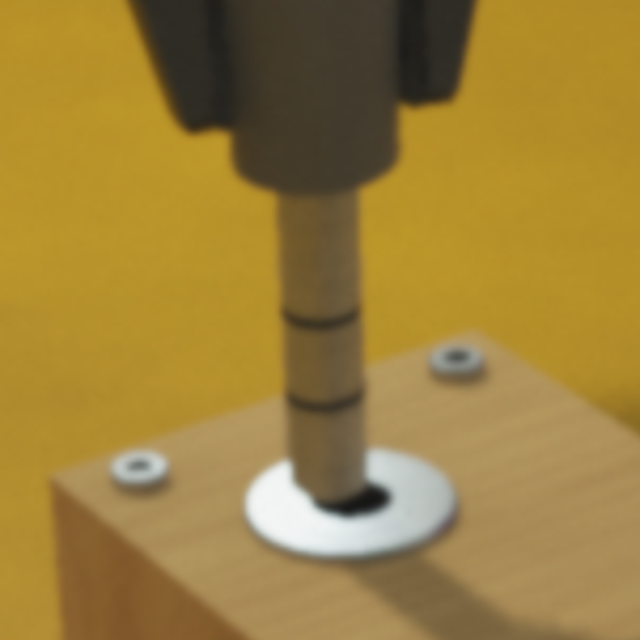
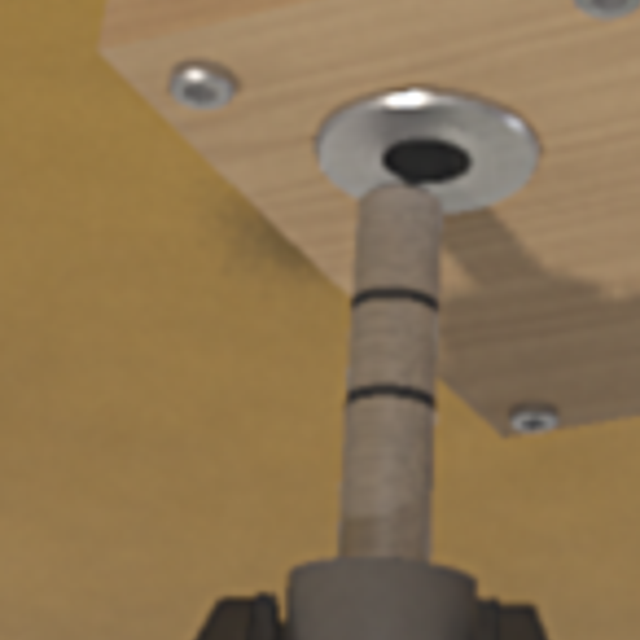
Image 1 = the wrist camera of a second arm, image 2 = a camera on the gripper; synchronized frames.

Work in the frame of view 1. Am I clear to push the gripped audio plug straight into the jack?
No. Tilt the gripped audio plug's back end 3 degrees to the far side, pivoting on its tip. Shift the gripped audio plug 2 mm right and 2 mm to the far side. Then guide it straight in.
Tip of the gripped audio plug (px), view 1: (328, 488)
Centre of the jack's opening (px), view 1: (350, 499)
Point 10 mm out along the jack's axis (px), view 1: (346, 389)
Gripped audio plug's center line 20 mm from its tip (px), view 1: (320, 269)
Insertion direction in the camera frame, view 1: [0.12, 0.84, 0.53]
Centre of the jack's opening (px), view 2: (426, 160)
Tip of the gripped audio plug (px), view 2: (400, 194)
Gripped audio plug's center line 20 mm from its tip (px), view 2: (388, 445)
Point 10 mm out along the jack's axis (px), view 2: (422, 278)
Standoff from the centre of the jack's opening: 2 mm
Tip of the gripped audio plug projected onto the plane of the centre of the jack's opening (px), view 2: (401, 170)
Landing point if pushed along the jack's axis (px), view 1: (329, 511)
